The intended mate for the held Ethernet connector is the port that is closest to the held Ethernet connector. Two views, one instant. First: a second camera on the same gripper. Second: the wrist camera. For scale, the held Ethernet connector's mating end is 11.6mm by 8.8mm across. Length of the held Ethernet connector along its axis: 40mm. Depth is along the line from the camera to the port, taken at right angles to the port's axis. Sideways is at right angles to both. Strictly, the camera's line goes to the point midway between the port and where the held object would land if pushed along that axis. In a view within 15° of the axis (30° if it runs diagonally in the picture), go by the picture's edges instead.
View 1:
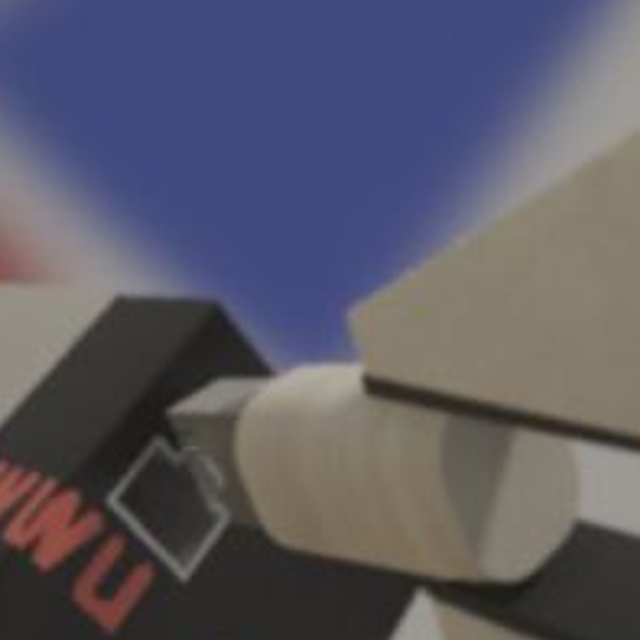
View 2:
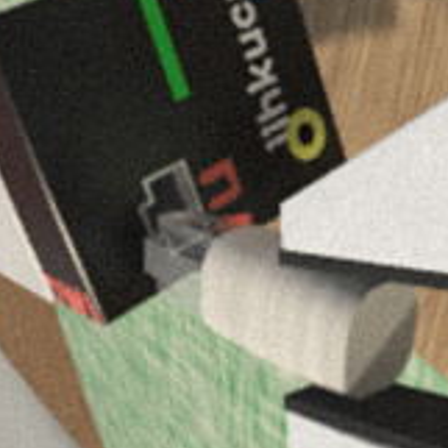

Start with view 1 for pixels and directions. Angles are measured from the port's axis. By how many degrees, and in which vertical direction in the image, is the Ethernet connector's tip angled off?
4° down
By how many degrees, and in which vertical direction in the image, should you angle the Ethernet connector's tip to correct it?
4° up
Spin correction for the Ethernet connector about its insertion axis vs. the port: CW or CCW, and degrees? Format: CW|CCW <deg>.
CCW 21
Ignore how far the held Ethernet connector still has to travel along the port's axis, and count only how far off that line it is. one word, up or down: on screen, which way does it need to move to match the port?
down
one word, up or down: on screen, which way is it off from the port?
up
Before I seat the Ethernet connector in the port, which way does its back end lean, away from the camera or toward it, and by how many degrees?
Toward the camera, by 7 degrees.
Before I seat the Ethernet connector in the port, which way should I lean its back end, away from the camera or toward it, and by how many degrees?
Away from the camera, by 7 degrees.
